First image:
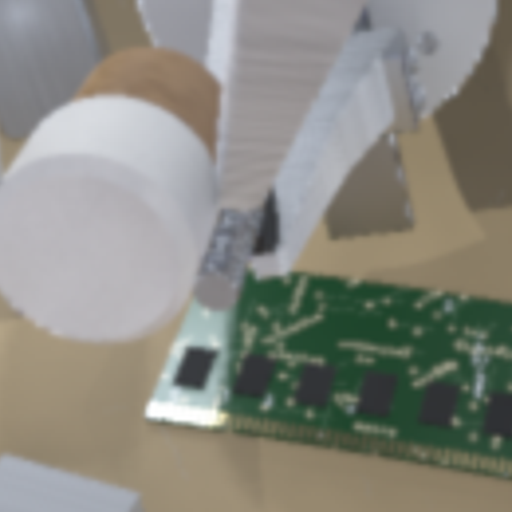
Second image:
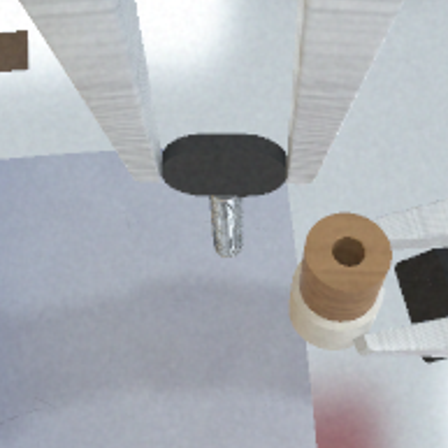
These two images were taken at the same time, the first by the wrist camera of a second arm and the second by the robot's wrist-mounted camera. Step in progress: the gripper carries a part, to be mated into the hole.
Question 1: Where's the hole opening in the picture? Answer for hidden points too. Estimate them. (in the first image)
[155, 118]

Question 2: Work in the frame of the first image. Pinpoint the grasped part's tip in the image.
[215, 292]

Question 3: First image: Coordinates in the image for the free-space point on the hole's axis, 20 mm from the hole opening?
[186, 58]

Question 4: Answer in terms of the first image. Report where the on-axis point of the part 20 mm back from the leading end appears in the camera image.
[238, 219]

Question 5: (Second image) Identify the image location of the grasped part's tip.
[228, 245]

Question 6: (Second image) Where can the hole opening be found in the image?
[348, 251]

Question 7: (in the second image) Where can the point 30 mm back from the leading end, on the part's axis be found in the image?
[224, 166]

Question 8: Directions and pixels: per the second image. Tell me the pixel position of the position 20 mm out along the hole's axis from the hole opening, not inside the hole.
[362, 202]

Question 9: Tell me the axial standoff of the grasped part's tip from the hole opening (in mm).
0.1 mm

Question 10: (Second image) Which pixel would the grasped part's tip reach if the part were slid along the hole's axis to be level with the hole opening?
[228, 245]

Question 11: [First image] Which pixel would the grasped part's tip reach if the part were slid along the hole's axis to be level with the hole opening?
[215, 293]

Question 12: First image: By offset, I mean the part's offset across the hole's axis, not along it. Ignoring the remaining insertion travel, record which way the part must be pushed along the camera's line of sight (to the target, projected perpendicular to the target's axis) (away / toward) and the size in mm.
Toward, 19.8 mm

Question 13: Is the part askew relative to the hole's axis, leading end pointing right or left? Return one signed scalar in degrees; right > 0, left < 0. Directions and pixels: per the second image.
0
